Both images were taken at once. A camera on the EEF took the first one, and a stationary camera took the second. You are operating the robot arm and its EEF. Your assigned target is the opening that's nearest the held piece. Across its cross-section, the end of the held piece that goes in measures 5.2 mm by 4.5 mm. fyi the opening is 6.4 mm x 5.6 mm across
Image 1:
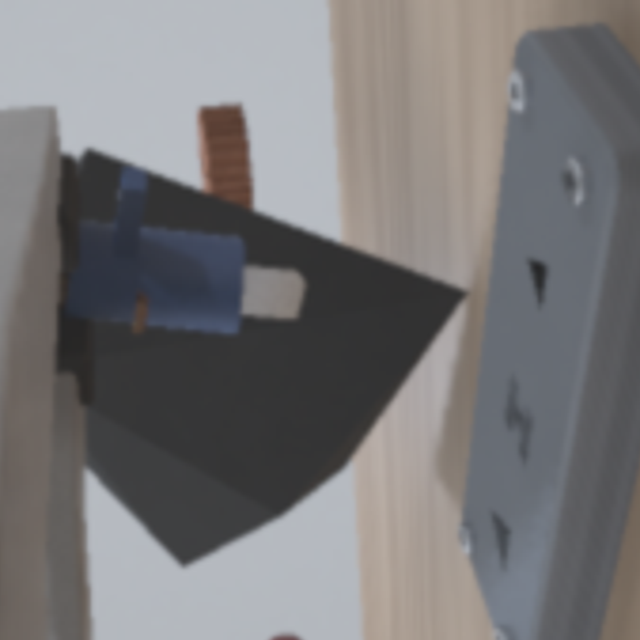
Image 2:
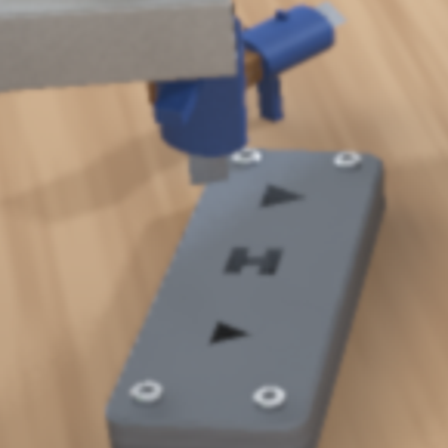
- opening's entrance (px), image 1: (538, 278)
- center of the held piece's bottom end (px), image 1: (300, 291)
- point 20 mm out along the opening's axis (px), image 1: (349, 297)
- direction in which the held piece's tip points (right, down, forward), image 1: [0.99, 0.11, 0.05]
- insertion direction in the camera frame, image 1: [0.99, -0.10, 0.01]
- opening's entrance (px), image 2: (226, 333)
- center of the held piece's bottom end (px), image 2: (206, 176)
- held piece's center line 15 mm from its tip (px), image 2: (200, 82)
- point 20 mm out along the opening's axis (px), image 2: (210, 206)
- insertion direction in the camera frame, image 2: [-0.01, 0.77, 0.64]
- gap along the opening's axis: 2.51 cm
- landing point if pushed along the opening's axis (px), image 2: (226, 338)
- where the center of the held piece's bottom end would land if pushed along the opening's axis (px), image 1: (539, 267)
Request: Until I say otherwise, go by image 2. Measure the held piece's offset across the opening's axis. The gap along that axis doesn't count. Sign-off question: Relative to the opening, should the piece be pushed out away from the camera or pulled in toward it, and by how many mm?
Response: Out away from the camera, 1.3 mm
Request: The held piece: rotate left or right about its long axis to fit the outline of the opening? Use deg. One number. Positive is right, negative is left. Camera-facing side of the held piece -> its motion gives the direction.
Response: 6
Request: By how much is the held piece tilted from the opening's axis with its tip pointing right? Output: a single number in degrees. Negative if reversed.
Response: -2
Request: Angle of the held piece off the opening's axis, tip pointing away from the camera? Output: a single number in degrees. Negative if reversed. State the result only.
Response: 12
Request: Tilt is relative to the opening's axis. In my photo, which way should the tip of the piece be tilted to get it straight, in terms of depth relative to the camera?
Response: Toward the camera
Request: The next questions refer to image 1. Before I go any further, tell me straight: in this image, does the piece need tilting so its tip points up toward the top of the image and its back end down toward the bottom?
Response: Yes
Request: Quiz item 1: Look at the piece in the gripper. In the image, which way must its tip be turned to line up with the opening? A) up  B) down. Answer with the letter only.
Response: A
